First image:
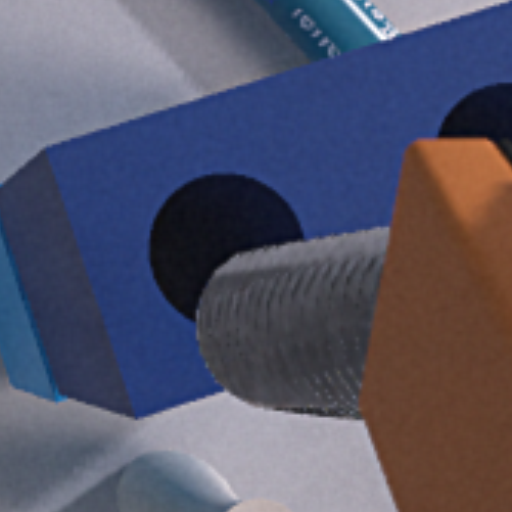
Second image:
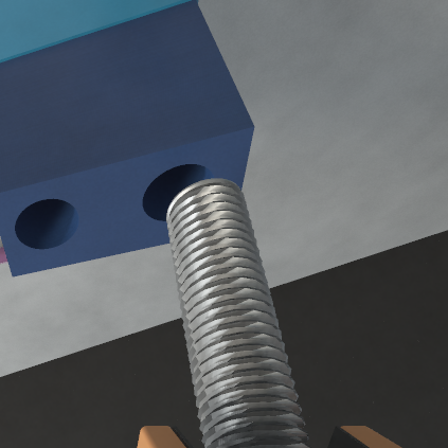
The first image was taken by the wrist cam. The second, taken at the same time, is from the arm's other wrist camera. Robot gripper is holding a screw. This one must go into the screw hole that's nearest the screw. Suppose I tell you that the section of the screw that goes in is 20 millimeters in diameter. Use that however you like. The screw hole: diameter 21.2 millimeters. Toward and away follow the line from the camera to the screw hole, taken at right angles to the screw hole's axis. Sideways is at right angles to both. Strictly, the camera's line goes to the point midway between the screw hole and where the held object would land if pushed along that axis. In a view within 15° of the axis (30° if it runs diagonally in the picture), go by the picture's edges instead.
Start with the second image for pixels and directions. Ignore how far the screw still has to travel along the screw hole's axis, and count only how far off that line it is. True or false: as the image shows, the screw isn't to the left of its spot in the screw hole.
True

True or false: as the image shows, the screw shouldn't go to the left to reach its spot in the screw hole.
False

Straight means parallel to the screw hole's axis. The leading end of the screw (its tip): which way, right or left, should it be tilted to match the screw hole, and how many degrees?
Left, 4°

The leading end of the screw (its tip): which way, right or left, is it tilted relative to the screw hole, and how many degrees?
Right, 4°

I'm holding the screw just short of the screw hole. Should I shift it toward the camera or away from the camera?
I should shift it away from the camera.

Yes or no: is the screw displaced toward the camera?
Yes

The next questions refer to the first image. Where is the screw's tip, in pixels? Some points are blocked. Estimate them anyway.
(271, 328)

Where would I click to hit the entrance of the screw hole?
(227, 251)

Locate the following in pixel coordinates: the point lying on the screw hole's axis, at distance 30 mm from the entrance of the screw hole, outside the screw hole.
(292, 239)

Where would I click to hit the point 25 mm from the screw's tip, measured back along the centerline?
(357, 327)

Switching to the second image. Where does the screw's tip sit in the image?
(203, 206)

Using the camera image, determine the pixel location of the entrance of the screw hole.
(177, 194)

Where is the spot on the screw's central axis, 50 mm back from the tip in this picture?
(234, 354)

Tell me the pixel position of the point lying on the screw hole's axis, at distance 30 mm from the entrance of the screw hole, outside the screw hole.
(200, 265)

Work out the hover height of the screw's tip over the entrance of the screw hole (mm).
17.9 mm

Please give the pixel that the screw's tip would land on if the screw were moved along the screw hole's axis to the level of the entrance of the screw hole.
(189, 165)

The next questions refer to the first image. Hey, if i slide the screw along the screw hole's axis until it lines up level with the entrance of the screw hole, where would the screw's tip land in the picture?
(234, 328)
